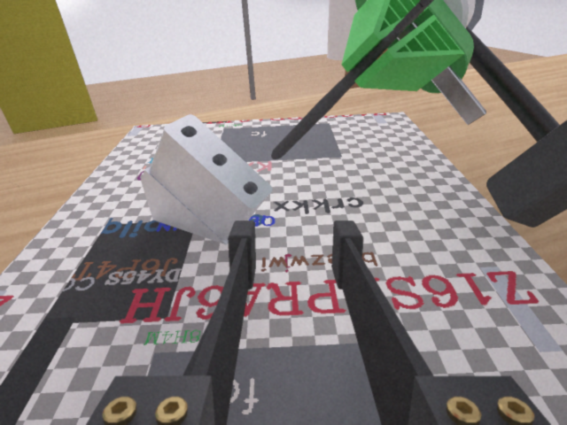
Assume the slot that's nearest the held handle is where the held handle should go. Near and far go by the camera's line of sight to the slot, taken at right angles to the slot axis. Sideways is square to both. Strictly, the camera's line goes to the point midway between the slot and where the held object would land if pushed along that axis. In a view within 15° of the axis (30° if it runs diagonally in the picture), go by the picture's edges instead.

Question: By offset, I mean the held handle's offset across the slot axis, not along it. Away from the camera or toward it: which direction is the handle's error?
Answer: Away from the camera.
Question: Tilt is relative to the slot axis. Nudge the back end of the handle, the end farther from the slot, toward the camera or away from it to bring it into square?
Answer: Away from it
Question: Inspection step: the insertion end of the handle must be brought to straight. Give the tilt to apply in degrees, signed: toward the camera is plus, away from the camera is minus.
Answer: 4.0°
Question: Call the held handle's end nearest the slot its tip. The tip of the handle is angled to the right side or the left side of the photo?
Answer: It is angled to the left side.
